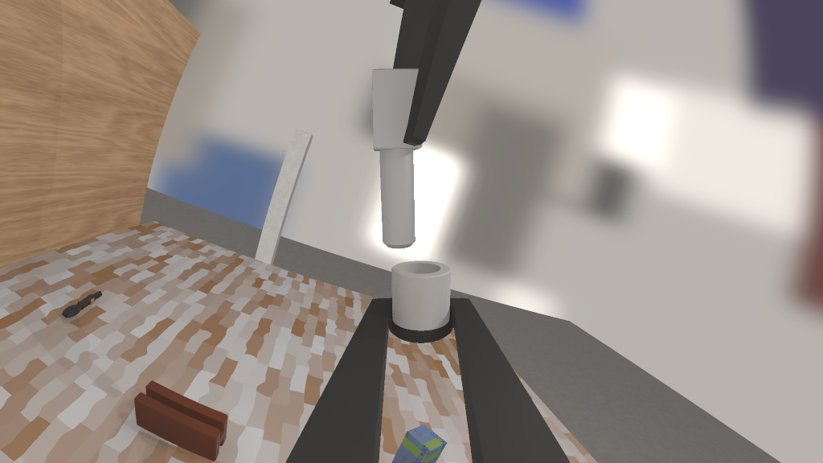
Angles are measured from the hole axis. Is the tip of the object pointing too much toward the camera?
No
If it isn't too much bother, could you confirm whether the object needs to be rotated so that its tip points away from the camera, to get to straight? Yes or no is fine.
No
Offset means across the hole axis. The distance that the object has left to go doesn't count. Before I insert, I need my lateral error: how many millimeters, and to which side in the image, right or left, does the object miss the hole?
8.4 mm, left
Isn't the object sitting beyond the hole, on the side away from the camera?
Yes
